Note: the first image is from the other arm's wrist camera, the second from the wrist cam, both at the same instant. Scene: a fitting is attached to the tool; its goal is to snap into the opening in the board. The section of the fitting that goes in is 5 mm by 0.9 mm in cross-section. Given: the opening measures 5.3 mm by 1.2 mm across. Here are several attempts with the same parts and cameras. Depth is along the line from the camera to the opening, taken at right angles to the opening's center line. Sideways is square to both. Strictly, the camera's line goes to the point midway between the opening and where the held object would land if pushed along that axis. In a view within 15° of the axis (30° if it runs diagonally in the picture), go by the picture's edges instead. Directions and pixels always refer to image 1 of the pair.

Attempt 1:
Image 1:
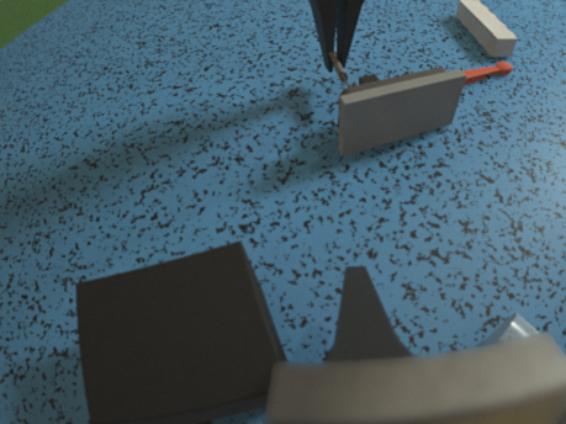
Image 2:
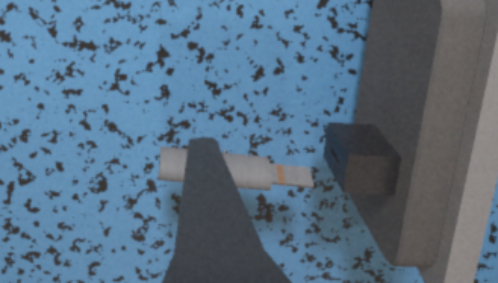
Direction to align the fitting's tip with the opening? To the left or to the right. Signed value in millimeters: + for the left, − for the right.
-8.3
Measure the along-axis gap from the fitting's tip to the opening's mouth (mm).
3.9 mm

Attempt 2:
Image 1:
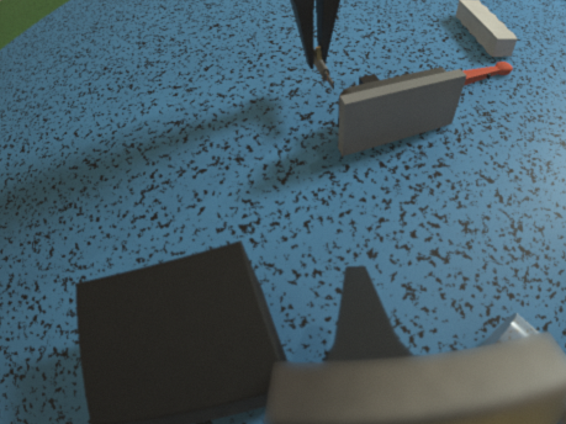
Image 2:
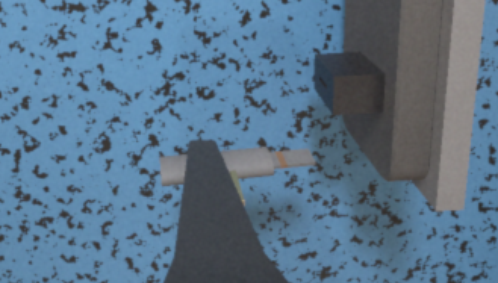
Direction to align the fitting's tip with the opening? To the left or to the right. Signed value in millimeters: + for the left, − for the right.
-15.1
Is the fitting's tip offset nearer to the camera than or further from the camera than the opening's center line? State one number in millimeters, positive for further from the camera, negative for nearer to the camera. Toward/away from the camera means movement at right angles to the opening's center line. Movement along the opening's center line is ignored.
-10.8
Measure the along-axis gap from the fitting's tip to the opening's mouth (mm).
3.1 mm

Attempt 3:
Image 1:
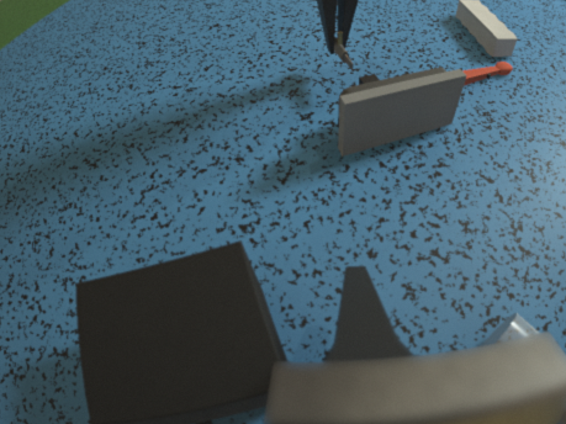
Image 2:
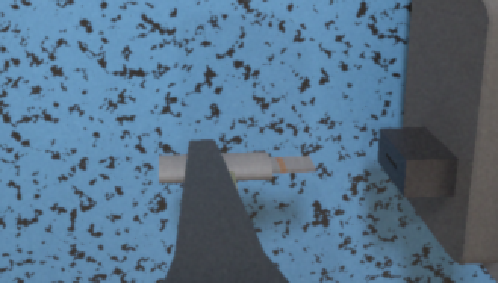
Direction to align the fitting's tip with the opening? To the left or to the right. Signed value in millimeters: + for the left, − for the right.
0.0
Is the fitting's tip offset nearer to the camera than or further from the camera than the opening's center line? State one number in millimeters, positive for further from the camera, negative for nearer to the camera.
0.0
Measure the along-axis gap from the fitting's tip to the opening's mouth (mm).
19.0 mm
